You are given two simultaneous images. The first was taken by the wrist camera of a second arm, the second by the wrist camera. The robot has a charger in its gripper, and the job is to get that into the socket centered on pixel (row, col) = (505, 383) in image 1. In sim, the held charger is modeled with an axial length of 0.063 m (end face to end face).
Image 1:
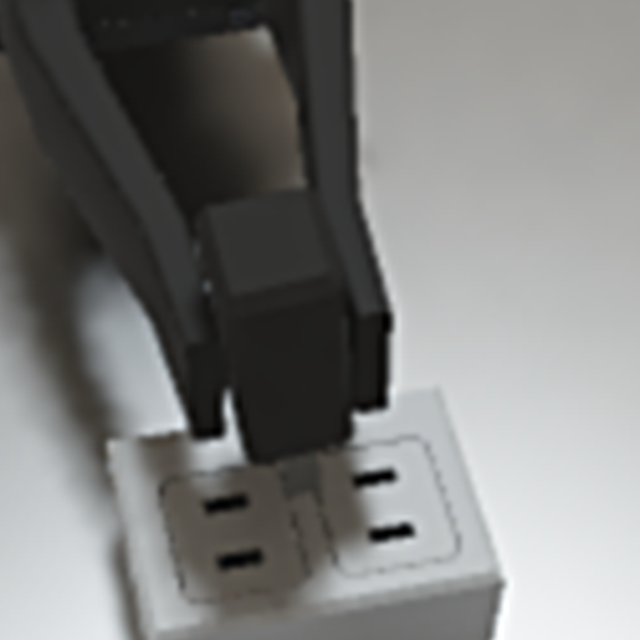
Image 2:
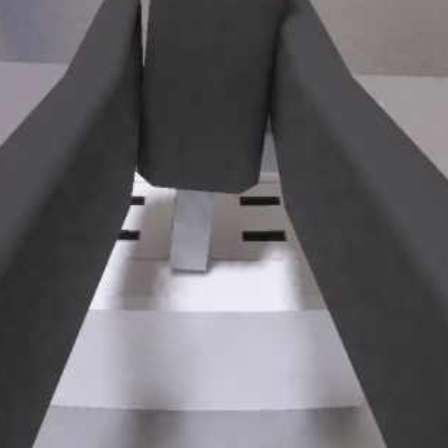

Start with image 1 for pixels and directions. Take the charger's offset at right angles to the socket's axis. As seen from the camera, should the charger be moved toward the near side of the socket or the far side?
near

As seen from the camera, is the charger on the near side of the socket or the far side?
far

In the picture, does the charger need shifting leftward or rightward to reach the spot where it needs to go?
It needs shifting rightward.

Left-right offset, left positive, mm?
16 mm

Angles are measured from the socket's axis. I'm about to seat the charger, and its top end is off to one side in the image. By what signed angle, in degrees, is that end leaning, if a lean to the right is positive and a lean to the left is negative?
-4.3°

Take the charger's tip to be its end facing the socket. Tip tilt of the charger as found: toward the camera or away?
As found, the tip is tilted 5.6° away from the camera.
